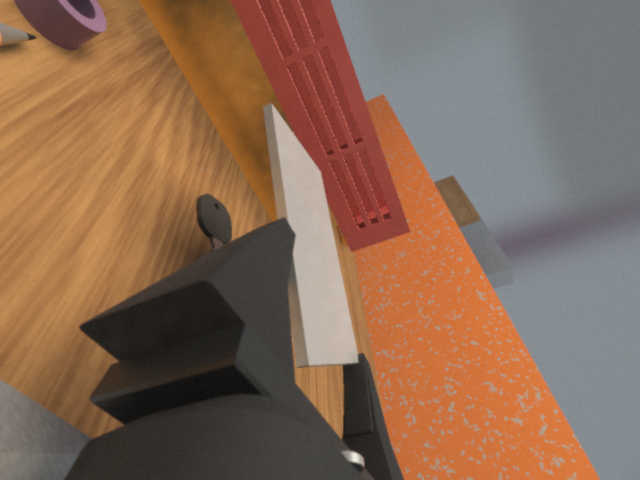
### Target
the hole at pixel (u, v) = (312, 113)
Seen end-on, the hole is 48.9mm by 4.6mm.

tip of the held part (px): [296, 143]
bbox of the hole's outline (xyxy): [287, 62, 334, 156]
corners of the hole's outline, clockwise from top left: [287, 67], [295, 62], [334, 153], [326, 156]
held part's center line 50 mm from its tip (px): [315, 253]
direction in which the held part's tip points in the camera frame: [-0.17, -0.90, 0.40]
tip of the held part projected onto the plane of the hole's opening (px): [303, 119]
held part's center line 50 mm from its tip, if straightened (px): [281, 195]
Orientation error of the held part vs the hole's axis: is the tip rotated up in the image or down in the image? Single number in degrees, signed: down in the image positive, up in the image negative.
-32
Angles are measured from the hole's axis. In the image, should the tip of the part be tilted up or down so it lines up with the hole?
down
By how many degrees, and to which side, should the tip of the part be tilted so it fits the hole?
11° to the right
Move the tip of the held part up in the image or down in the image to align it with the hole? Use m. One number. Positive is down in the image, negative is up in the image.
-0.0032
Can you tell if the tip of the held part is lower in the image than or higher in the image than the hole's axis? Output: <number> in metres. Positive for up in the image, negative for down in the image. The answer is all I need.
-0.0032
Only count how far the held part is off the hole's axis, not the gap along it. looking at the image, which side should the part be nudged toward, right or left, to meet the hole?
right
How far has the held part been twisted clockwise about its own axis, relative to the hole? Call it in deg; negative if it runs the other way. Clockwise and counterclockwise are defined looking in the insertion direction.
0
